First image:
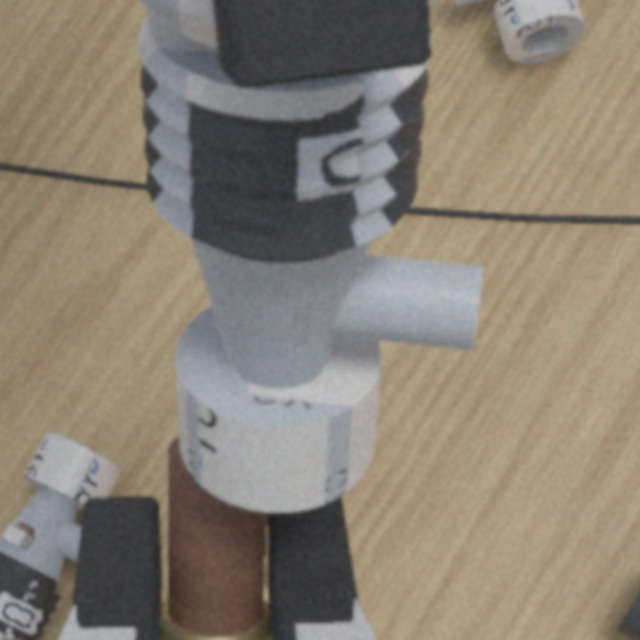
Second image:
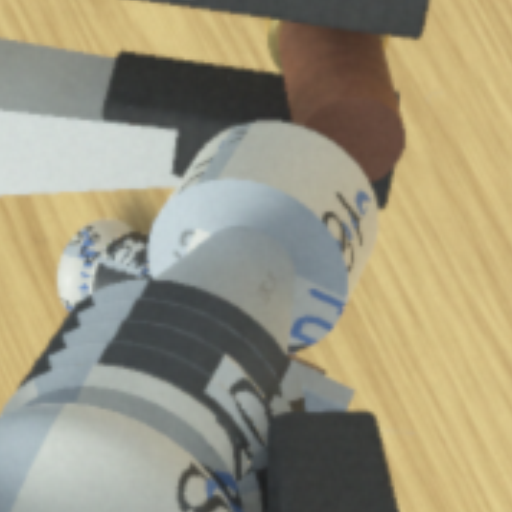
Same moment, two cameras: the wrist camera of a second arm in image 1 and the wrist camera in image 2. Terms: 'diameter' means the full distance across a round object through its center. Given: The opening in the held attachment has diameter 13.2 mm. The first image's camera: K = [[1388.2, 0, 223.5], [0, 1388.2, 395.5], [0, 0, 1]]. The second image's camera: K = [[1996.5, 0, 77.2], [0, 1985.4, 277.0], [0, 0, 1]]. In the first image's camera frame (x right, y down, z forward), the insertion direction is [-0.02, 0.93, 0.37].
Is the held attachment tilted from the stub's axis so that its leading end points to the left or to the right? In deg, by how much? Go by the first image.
Right, 1.1 degrees
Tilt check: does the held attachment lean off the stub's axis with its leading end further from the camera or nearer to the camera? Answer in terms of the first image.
Further
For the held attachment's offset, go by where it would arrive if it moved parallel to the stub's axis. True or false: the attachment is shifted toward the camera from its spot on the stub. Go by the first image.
True
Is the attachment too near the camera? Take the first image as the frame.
Yes
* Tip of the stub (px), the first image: [218, 448]
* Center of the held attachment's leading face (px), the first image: [276, 441]
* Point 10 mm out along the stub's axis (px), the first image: [220, 371]
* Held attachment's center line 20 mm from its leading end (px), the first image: [279, 308]
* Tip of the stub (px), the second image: [351, 143]
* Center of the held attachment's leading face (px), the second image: [281, 208]
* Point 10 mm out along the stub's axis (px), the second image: [362, 194]
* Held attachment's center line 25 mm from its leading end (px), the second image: [213, 327]
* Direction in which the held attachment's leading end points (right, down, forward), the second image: [0.36, -0.52, 0.77]
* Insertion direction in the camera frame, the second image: [-0.01, -0.62, 0.79]
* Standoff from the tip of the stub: 4.3 mm
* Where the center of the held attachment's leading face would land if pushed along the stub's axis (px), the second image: [278, 186]
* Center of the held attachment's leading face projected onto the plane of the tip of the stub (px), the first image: [275, 474]
